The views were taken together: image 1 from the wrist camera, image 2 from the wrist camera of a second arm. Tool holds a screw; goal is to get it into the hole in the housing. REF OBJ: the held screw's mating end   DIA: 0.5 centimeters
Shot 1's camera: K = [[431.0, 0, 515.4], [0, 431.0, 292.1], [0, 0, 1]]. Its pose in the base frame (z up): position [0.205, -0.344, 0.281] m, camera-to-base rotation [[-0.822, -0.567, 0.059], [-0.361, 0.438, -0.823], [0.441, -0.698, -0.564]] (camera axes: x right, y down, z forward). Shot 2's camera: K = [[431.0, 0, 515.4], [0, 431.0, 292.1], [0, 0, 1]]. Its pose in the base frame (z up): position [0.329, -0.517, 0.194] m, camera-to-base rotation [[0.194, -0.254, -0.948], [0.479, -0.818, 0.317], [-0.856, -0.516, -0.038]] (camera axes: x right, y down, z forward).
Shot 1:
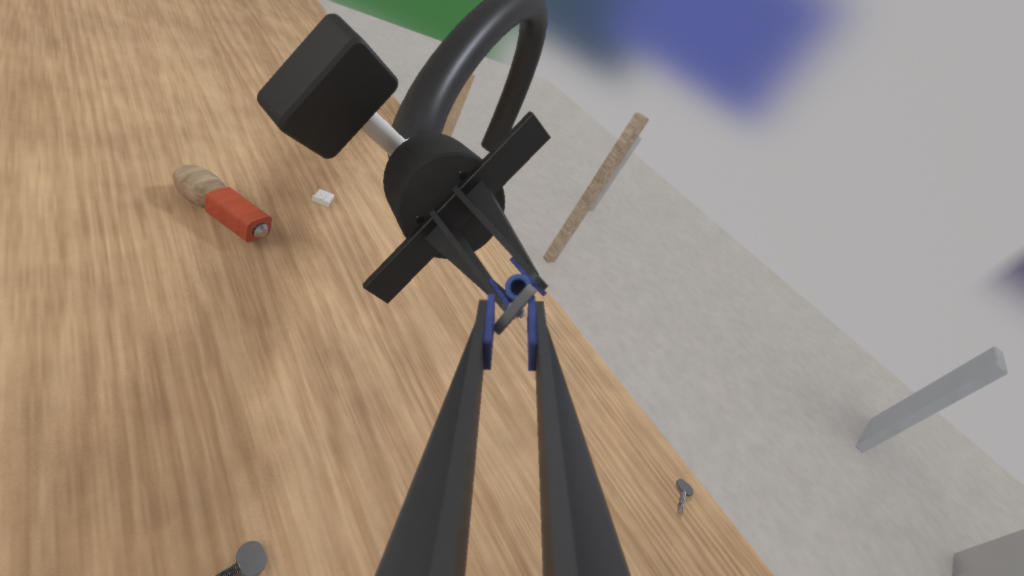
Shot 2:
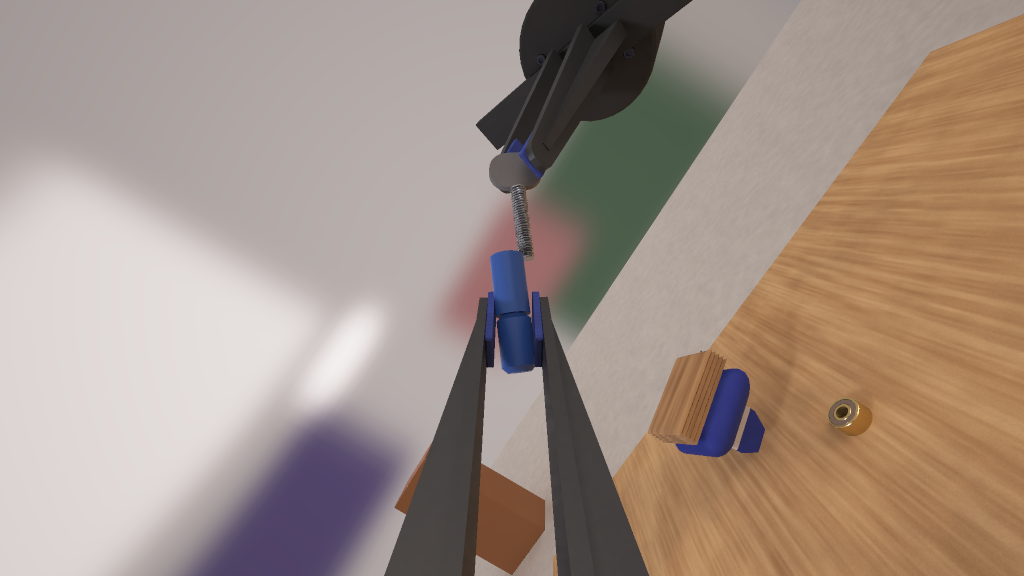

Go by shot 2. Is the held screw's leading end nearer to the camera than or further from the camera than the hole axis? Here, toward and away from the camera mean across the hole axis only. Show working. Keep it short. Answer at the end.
Tip at (526, 259), hole at (506, 255)
Gap along the axis ≈ 0.2 mm
Pushed straight in, it lands at (526, 259)
Its miss has a component of 6.5 px further from the camera
Scale that way ≈ 1.07 px/mm
Offset = 6.5 / 1.07 = 6.1 mm
So: Further
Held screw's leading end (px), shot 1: (517, 310)
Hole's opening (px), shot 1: (518, 287)
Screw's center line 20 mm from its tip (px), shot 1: (515, 310)
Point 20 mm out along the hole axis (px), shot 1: (516, 282)
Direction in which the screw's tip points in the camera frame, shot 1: [0.03, 0.05, 1.00]
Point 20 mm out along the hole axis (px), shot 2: (499, 191)
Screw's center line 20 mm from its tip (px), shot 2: (519, 197)
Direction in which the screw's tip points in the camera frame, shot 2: [0.11, 0.97, -0.23]
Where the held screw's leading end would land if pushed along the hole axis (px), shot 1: (517, 310)
